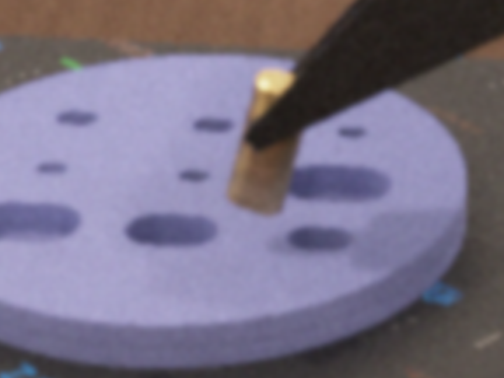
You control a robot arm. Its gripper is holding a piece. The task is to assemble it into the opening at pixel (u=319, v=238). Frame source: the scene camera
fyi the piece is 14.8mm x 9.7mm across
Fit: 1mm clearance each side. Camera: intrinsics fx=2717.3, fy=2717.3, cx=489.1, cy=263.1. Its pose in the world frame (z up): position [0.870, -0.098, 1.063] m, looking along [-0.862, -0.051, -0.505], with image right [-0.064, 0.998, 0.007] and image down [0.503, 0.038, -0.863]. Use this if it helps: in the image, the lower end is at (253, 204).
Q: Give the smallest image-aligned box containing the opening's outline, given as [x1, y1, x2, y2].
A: [285, 226, 353, 250]

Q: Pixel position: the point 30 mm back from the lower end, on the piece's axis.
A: (281, 101)

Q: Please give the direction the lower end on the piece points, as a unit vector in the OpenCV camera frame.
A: [-0.27, 0.80, 0.54]

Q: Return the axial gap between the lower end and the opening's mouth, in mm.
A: 13 mm

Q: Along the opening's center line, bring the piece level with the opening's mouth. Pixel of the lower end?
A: (255, 250)

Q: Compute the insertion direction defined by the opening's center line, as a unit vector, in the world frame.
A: [0.00, 0.00, -1.00]

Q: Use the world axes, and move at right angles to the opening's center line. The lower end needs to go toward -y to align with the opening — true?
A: No

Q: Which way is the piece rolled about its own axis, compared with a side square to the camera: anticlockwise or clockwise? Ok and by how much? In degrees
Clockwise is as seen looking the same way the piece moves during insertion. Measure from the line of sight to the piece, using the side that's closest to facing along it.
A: Clockwise, 9 degrees

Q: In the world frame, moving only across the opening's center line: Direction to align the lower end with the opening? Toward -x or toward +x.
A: -x

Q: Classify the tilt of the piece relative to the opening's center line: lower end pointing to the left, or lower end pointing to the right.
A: Left

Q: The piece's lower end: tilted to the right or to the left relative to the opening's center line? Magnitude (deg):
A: Left, 15 degrees

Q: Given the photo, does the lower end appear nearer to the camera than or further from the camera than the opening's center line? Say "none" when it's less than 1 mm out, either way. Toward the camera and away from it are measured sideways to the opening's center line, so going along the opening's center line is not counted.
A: Nearer

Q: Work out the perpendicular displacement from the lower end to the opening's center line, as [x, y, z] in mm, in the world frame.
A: [-7.1, 15.1, 0.0]

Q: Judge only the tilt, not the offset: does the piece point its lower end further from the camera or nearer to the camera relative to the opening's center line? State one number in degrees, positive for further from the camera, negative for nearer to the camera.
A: +5

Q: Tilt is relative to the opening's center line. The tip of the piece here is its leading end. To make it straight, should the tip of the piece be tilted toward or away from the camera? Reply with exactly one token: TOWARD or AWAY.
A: TOWARD

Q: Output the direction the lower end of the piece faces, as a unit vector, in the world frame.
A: [-0.05, -0.27, -0.96]
